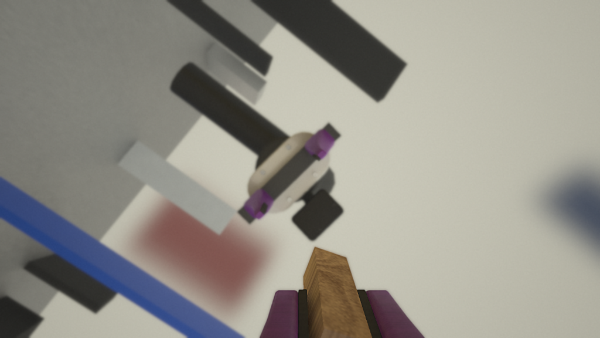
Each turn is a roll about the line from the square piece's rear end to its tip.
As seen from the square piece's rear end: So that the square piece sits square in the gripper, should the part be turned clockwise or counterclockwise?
counterclockwise

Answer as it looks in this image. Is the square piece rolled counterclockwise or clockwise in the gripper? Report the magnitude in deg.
clockwise, 20 degrees

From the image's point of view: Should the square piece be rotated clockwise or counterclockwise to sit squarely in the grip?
counterclockwise
